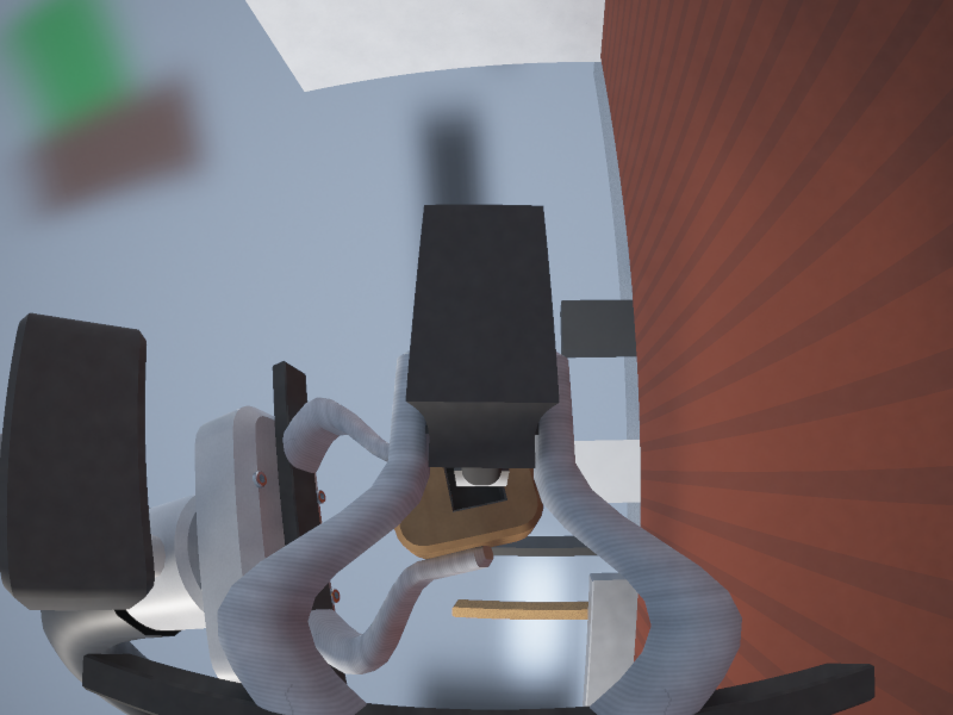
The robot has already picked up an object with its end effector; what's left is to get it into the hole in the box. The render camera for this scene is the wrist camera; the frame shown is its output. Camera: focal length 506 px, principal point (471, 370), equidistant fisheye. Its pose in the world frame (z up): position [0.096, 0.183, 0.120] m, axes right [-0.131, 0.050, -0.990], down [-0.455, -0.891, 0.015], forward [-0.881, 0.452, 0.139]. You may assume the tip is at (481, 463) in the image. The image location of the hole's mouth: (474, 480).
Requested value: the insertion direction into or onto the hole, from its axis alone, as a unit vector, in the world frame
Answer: [-0.99, 0.00, 0.12]

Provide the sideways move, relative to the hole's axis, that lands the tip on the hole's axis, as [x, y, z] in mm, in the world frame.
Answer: [0.2, -1.2, 1.7]

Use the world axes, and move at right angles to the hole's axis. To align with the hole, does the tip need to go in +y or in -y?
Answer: -y

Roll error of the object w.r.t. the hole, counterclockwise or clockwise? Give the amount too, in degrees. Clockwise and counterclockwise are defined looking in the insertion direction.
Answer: clockwise, 13 degrees

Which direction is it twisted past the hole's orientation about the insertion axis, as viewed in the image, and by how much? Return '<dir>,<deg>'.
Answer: clockwise,13

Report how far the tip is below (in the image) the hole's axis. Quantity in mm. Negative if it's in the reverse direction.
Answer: -1.2

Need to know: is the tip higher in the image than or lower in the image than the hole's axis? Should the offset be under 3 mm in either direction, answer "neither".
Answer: neither

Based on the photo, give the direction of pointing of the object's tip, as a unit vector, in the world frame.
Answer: [-0.99, 0.00, 0.12]

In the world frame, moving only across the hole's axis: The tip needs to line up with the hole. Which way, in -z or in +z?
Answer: +z
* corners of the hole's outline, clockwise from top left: (444, 461), (493, 451), (505, 498), (454, 509)
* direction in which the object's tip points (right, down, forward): [0.02, 0.45, 0.89]

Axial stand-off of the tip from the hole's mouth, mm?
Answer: Hard to tell when looking along the axis: probably 2 to 15 mm. A side view would help.
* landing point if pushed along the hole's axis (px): (481, 475)
